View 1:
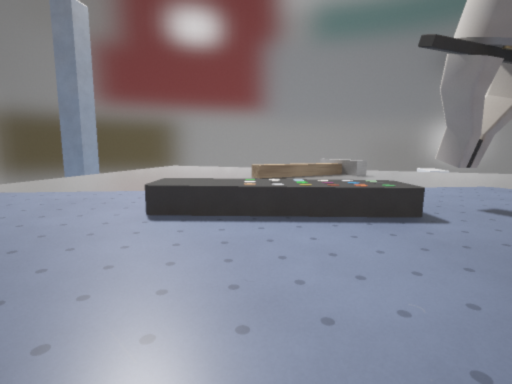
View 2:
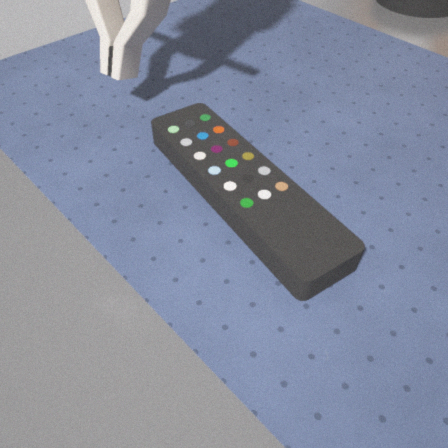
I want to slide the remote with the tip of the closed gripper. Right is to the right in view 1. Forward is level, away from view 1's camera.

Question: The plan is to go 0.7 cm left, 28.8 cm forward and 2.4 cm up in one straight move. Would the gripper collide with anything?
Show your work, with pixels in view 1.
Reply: Path of the gripper's tip: (455, 163) to (333, 140)
Height above the table: 2.9 cm to 5.3 cm
Nothing is in the way.
Answer: No
